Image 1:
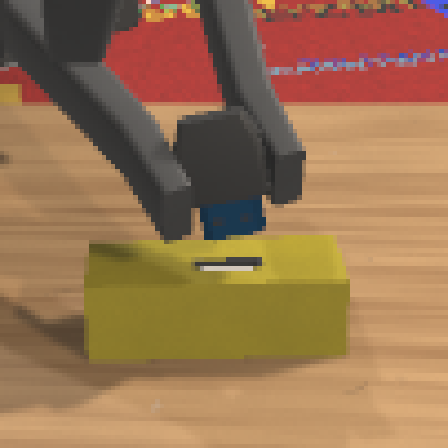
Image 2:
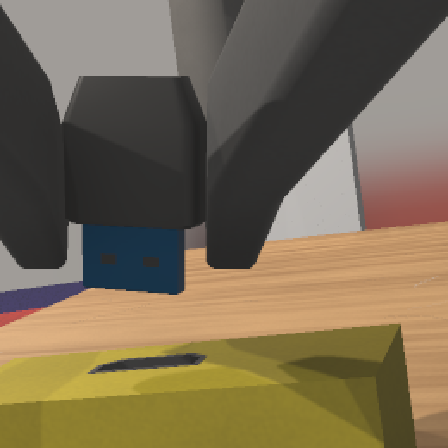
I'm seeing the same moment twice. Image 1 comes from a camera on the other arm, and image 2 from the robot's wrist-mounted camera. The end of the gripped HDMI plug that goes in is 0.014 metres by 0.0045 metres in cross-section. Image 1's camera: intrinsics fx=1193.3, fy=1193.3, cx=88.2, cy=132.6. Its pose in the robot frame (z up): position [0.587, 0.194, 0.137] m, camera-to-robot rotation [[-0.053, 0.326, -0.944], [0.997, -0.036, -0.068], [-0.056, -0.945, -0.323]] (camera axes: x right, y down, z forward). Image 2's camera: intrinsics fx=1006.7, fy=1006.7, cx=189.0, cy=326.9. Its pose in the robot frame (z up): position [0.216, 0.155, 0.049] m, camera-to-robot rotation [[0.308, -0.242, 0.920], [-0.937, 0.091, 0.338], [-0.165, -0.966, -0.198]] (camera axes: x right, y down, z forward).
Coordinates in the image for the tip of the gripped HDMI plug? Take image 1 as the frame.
(235, 233)
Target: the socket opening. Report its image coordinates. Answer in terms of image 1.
(227, 264)
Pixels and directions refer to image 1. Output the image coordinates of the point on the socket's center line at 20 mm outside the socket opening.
(225, 182)
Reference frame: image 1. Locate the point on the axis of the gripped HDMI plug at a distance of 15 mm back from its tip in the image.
(222, 171)
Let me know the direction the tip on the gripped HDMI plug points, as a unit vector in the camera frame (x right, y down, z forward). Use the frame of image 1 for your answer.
[0.23, 0.92, 0.31]
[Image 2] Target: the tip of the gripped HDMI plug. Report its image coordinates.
(136, 288)
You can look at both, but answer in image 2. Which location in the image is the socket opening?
(149, 362)
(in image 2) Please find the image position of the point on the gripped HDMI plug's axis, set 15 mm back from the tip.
(135, 178)
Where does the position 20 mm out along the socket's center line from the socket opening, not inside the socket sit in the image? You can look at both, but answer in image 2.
(123, 216)
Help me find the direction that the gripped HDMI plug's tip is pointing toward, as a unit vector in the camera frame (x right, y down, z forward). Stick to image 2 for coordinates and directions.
[0.00, 0.97, 0.25]
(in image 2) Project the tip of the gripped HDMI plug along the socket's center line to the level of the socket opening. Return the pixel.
(148, 355)
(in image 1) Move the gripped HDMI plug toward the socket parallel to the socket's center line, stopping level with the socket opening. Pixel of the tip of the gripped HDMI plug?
(236, 272)
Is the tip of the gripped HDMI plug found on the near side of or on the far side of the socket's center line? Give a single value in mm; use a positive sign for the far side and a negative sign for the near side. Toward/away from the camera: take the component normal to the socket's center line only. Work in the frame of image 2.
4.7
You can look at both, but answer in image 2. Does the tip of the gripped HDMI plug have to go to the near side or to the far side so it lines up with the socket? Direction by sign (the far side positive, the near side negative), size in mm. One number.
-4.7
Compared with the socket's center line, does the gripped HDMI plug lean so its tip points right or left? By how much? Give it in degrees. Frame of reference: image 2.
left, 9 degrees
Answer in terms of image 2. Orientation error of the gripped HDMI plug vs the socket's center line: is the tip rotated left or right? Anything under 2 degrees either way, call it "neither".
left
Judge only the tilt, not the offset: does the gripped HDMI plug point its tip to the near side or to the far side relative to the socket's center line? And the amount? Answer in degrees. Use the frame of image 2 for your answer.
far side, 4 degrees
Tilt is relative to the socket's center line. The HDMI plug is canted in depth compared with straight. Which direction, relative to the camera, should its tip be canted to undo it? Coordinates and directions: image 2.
Toward the camera
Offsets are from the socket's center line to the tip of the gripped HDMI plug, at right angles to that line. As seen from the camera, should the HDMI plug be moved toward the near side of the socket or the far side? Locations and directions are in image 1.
far
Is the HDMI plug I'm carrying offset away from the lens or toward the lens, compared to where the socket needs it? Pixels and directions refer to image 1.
It's offset toward the lens.
